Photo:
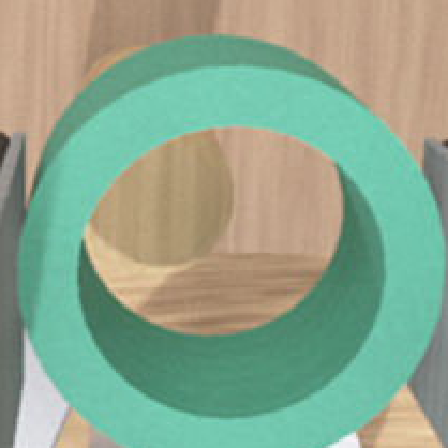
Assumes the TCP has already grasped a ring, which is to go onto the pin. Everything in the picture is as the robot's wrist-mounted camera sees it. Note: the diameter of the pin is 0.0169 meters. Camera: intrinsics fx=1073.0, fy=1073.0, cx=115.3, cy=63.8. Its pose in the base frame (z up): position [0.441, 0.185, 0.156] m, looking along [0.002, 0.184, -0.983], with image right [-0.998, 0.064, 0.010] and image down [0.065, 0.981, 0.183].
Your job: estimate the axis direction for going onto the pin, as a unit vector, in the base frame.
[0.00, 0.00, -1.00]
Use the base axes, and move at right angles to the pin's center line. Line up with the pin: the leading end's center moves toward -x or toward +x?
+x
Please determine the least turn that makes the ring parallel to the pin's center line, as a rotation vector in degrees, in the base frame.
[0, 0, 0]
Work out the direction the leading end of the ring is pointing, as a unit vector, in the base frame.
[0.00, 0.00, -1.00]
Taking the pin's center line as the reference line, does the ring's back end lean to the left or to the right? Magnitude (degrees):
0°
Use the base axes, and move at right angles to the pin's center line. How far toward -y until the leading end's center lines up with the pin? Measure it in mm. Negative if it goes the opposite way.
-1.2
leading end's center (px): (211, 212)
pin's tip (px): (152, 203)
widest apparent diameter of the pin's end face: 128 px
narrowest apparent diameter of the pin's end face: 122 px
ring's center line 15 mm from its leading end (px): (230, 273)
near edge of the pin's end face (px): (138, 142)
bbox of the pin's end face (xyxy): [88, 141, 216, 264]
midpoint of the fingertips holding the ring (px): (220, 260)
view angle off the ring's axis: 19°
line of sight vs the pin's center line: 18°
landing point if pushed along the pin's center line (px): (204, 188)
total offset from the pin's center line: 5.4 mm
